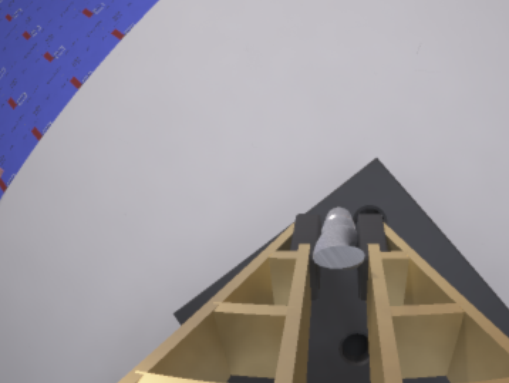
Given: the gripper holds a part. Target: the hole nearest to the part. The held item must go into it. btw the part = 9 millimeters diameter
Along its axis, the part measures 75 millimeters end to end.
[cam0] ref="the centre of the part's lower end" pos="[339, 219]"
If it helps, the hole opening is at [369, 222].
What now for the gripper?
Tilt the part's tail end 15° toward the top of the picture, pivoting on its lower end. Shift the part 11 mm to the right. Then guide it straight in.
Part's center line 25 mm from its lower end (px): [339, 227]
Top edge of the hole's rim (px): [369, 207]
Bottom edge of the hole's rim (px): [370, 236]
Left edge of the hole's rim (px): [355, 222]
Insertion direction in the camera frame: [0.03, 0.35, 0.94]

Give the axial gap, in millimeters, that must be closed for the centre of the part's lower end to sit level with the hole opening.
Hard to tell from nearly end-on: probably 1 to 17 mm. A look from the side would help.
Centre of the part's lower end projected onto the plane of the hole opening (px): [339, 222]
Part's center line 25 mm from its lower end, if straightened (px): [337, 204]
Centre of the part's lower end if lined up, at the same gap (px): [370, 220]
